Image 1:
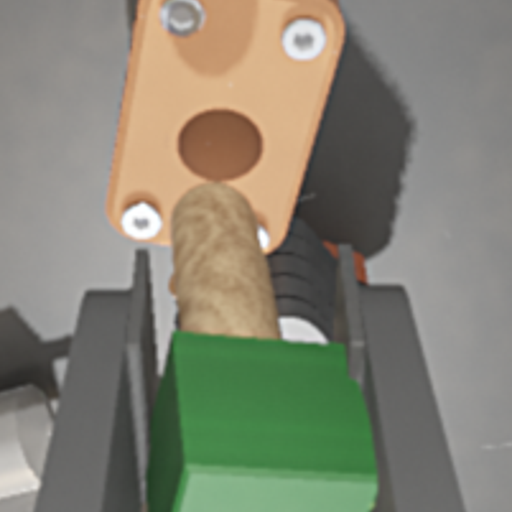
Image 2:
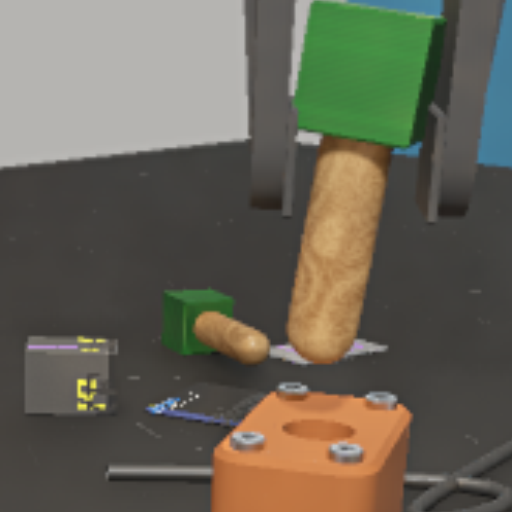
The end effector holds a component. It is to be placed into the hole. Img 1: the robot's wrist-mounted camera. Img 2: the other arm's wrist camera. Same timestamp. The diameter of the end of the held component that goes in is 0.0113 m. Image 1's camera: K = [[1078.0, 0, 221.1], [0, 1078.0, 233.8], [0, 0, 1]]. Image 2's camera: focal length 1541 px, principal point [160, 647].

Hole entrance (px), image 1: [220, 145]
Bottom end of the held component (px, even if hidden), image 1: [209, 201]
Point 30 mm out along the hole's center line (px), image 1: [218, 284]
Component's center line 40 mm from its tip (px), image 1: [246, 427]
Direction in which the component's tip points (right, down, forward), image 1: [-0.10, -0.60, 0.79]
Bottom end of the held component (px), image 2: [315, 362]
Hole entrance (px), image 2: [319, 429]
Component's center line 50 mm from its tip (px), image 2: [377, 37]
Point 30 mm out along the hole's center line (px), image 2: [333, 247]
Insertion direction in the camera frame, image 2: [-0.03, 0.91, 0.41]
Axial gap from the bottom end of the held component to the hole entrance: 11.7 mm
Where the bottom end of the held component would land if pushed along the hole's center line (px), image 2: [310, 431]
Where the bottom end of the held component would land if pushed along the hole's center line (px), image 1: [210, 152]
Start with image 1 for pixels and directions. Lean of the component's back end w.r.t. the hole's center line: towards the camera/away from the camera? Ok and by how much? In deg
Towards, 0.2°
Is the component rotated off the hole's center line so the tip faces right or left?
Left
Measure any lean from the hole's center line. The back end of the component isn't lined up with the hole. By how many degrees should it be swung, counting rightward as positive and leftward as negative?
-6.3°
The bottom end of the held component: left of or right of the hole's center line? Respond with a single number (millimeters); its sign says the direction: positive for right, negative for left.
-1.4
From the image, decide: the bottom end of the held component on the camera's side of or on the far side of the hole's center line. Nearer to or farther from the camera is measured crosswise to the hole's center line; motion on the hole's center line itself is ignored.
Far side
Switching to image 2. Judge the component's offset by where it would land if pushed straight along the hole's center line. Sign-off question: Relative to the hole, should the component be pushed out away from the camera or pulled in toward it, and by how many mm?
Out away from the camera, 1.2 mm
